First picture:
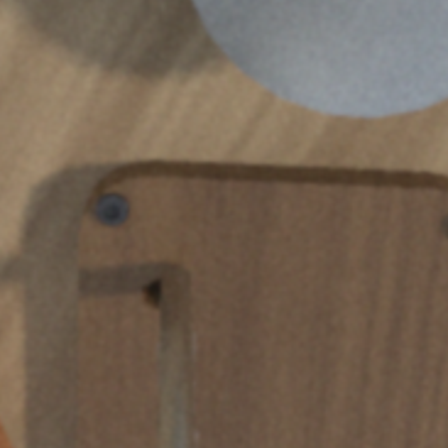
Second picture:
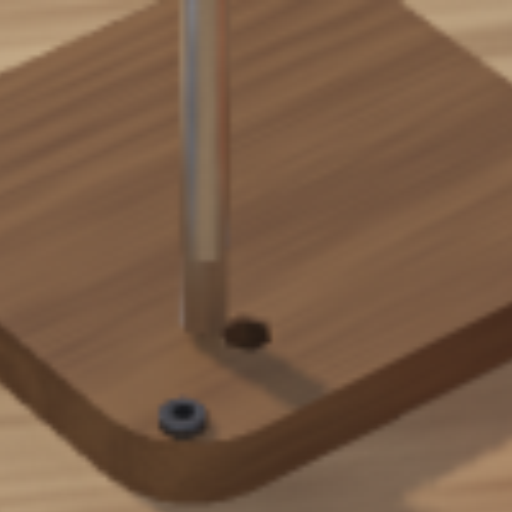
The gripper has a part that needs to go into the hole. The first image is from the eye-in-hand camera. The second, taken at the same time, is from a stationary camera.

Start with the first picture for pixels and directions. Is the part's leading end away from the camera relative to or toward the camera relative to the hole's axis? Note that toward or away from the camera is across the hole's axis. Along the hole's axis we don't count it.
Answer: Toward
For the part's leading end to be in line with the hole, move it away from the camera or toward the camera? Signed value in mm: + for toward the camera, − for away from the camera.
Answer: -3.9
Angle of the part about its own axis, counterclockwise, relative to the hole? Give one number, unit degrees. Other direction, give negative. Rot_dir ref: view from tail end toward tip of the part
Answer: +2
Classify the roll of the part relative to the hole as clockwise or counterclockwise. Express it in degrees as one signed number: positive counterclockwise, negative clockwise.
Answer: +2
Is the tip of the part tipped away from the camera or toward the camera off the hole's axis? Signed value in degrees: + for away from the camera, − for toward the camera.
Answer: 0
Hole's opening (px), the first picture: (159, 295)
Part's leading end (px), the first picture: (176, 277)
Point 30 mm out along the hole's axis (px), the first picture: (149, 379)
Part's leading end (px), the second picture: (203, 324)
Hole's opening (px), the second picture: (246, 332)
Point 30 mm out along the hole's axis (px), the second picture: (257, 95)
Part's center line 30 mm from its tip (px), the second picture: (204, 82)
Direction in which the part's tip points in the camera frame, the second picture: [0.05, 0.65, 0.75]
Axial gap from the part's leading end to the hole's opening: 1.1 mm
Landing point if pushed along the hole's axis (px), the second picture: (203, 333)
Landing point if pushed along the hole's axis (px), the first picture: (176, 274)
